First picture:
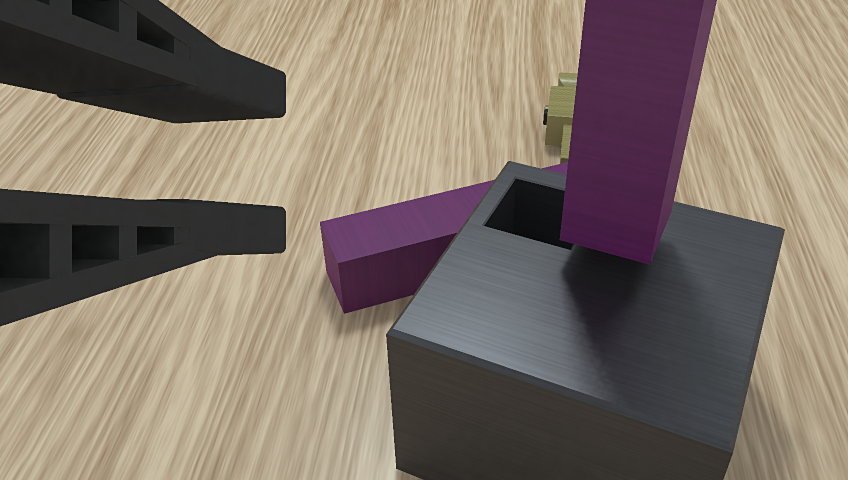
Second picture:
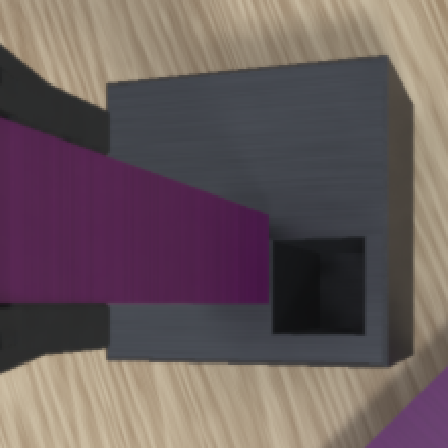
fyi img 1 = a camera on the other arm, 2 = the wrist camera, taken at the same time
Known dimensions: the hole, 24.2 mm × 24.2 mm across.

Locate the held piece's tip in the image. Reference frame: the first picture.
[616, 225]
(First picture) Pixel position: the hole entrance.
[541, 211]
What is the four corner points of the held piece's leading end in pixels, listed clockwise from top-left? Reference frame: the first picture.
[586, 190], [671, 211], [649, 264], [559, 239]
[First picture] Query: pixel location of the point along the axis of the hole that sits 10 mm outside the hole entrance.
[544, 181]
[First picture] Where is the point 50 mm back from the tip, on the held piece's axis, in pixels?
[646, 44]
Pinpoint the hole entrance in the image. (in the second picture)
[316, 286]
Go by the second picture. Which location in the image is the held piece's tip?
[226, 260]
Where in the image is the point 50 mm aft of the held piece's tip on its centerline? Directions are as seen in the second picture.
[137, 246]
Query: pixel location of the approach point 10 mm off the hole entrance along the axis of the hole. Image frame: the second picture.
[306, 285]
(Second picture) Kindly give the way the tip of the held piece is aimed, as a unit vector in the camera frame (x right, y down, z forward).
[0.33, 0.00, 0.95]
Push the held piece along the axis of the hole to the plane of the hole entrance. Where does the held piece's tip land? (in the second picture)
[235, 261]
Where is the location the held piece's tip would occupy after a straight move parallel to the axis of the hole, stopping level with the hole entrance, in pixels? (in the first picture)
[613, 246]
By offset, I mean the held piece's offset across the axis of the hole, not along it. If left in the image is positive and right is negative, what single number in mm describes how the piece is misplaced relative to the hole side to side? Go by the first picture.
-19.8 mm
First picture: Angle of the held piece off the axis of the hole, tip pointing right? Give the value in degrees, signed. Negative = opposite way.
0
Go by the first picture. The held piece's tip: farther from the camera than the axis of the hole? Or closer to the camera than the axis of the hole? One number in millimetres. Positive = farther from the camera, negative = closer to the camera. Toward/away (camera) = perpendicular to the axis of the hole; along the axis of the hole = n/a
-11.7
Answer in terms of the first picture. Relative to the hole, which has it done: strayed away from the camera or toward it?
toward
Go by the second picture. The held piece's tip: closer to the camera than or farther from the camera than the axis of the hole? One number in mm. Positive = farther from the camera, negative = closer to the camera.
22.6
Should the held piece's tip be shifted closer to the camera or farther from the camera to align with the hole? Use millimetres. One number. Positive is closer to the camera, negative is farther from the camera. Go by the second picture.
22.6
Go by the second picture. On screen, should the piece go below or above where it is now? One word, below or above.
below
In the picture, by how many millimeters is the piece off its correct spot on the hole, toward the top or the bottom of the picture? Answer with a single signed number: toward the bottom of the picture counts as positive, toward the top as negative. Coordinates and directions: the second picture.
-3.8 mm
